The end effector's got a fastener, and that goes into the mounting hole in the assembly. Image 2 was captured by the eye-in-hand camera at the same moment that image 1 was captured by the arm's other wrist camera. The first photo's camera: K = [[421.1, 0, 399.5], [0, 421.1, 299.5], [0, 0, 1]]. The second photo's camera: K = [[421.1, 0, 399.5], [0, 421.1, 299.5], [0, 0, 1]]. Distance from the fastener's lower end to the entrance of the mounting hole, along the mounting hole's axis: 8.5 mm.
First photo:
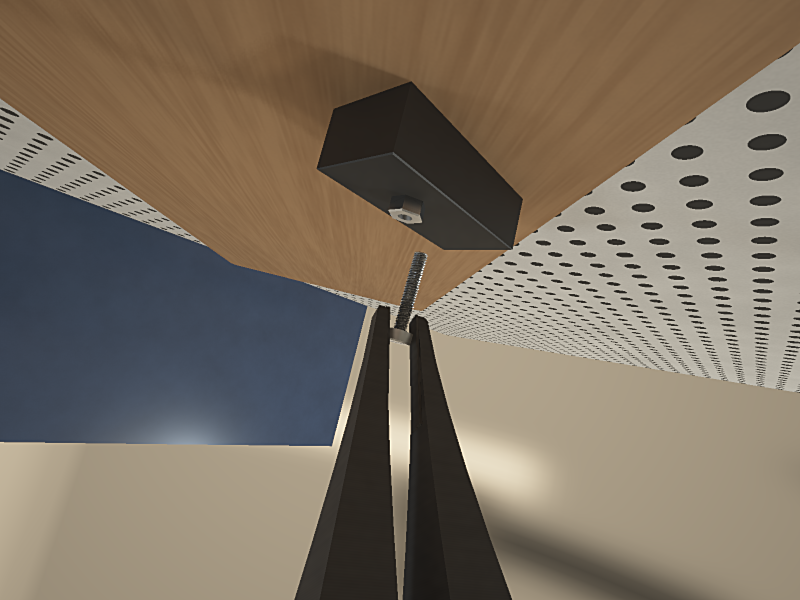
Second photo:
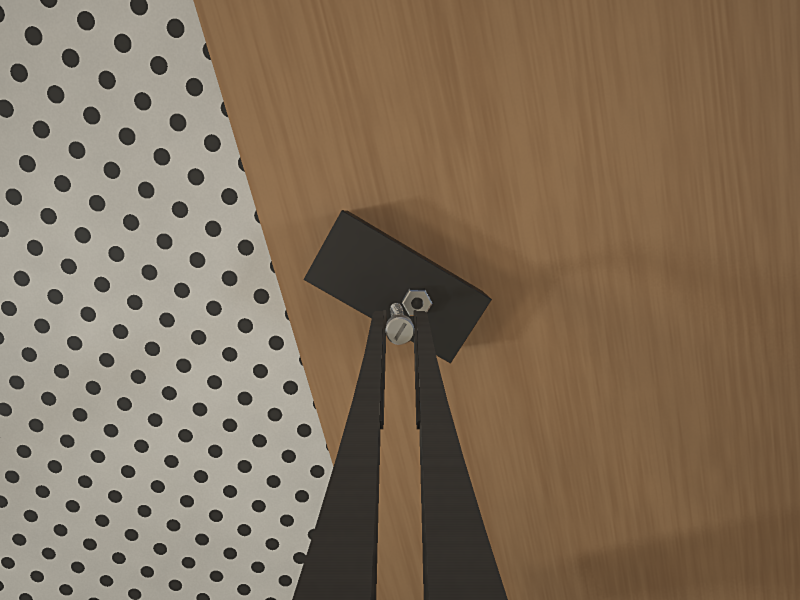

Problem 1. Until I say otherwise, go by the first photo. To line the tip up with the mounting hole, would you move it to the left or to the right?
Left
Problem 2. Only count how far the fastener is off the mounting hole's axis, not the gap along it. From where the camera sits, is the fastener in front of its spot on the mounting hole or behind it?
behind
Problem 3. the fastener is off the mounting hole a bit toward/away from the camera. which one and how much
away, 2.1 mm
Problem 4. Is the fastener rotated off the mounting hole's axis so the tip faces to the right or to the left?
Right
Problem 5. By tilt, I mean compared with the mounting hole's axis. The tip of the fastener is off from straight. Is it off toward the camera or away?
away
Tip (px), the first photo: (421, 253)
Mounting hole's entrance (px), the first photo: (405, 217)
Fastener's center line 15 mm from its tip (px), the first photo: (406, 304)
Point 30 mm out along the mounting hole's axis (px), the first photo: (379, 322)
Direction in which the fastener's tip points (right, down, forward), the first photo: [0.27, -0.95, 0.18]
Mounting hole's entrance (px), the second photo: (417, 303)
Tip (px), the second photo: (396, 308)
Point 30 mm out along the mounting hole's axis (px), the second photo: (421, 325)
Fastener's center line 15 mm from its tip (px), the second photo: (398, 320)
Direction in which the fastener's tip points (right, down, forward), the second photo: [-0.05, -0.21, 0.98]
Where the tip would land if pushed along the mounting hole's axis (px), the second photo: (396, 303)
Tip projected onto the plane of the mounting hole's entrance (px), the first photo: (427, 225)
